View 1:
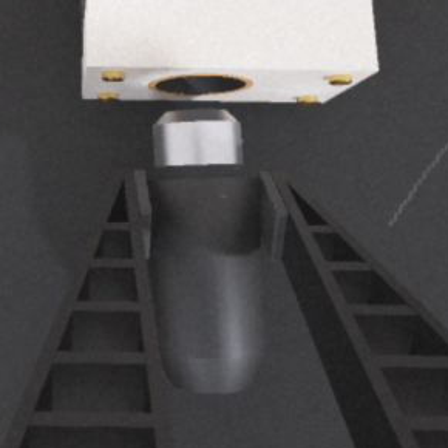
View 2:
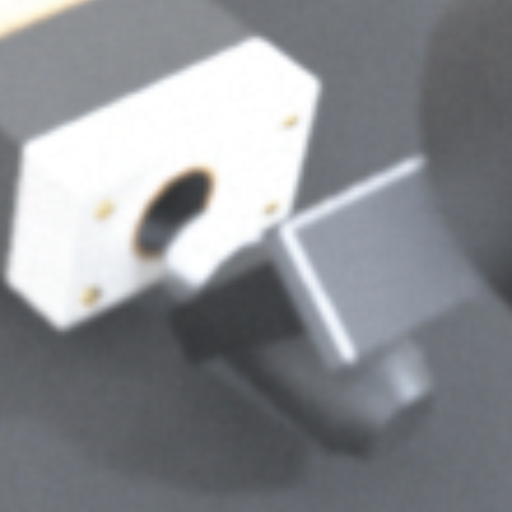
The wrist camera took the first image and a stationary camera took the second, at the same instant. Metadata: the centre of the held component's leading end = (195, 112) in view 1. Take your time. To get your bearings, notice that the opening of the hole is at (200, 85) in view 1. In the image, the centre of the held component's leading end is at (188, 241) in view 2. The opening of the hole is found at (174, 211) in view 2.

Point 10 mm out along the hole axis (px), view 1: (201, 132)
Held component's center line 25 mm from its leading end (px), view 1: (202, 233)
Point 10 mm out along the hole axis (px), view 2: (211, 241)
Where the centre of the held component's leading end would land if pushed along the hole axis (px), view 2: (169, 225)
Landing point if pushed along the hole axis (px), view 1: (194, 88)

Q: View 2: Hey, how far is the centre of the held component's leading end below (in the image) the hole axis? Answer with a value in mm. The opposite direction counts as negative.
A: 2.6

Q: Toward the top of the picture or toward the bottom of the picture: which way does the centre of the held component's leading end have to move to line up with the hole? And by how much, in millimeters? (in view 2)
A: Up, 2.6 mm

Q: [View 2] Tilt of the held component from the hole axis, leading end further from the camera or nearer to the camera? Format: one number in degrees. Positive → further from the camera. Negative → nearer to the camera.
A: -5

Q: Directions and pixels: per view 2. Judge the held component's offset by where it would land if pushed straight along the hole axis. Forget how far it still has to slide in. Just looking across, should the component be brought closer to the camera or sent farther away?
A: closer

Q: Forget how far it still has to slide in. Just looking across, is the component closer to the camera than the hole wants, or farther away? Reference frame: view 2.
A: farther away

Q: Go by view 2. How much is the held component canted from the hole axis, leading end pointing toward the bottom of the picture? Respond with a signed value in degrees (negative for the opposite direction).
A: -1

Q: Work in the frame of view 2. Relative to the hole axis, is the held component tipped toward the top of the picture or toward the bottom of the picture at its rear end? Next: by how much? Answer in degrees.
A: Down, 1°
